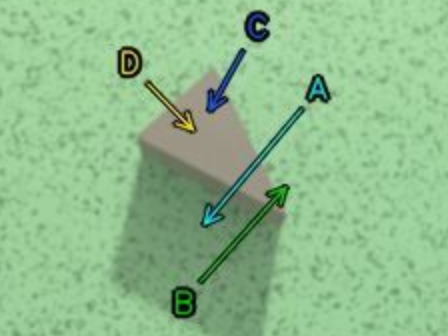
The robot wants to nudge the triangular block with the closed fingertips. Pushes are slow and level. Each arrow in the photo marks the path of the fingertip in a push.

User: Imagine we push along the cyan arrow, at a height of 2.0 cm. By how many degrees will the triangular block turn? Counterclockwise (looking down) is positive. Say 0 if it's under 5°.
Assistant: -52
